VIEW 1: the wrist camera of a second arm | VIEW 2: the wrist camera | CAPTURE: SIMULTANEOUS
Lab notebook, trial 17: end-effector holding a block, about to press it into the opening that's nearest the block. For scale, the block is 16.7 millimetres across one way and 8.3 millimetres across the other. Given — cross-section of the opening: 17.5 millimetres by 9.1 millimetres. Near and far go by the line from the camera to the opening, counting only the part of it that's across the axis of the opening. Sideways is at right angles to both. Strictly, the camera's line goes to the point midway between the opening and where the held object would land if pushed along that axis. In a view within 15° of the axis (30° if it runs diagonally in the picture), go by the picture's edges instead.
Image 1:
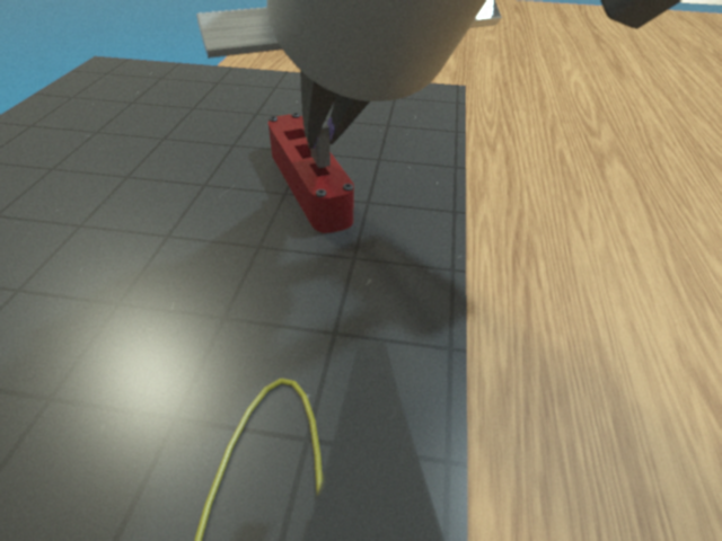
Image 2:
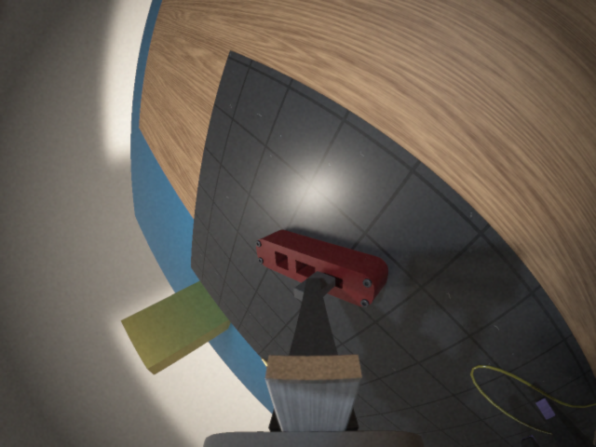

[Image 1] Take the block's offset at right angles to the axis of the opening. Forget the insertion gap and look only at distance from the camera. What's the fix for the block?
Move it toward the camera.
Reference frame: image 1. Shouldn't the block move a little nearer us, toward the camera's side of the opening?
Yes
